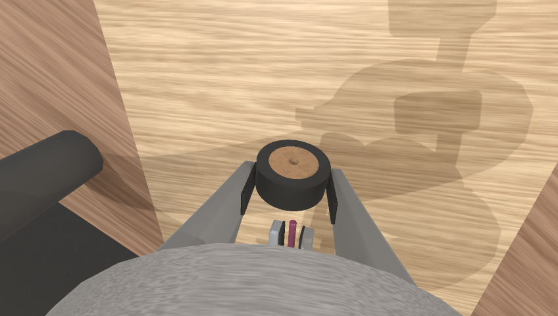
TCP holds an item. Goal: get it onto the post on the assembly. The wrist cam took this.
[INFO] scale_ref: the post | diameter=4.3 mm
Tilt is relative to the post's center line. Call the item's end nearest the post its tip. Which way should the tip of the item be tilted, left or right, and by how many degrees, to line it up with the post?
Right, 4 degrees

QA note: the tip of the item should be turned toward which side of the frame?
Right

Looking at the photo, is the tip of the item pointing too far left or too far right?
It's pointing too far left.

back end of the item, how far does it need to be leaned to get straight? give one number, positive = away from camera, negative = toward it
+2°

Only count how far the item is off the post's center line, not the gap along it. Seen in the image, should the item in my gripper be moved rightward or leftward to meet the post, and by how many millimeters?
Rightward, 3 mm
